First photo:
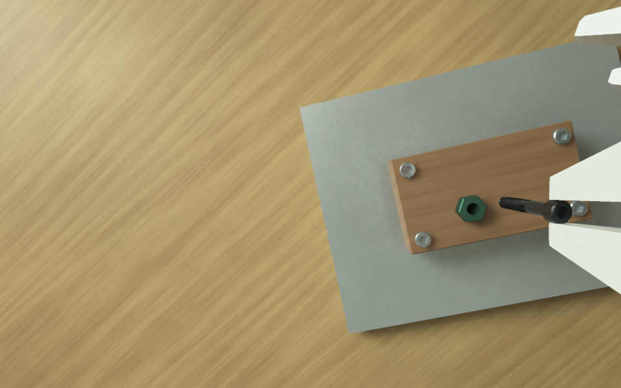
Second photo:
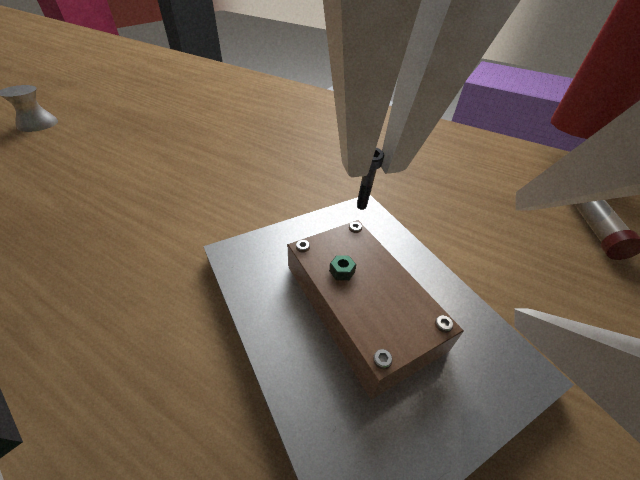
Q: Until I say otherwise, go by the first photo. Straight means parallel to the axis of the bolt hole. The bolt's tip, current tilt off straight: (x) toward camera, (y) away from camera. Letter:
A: x
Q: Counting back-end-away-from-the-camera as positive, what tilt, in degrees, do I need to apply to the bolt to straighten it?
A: -13 degrees
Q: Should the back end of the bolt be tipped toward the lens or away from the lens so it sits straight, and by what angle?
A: Toward the lens, 13°
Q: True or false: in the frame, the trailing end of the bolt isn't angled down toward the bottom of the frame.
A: False
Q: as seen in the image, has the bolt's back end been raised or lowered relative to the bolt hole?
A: it's been lowered.
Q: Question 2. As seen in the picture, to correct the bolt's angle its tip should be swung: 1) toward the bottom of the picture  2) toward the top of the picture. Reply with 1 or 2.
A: 1
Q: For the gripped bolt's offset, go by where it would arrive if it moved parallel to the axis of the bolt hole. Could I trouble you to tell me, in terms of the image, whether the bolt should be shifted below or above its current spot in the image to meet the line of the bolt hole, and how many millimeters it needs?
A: Below, 4 mm
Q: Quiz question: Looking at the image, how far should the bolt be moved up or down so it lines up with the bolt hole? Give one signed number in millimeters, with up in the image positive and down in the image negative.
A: -4 mm
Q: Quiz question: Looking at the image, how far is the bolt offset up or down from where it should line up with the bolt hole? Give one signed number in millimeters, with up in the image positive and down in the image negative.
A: +4 mm
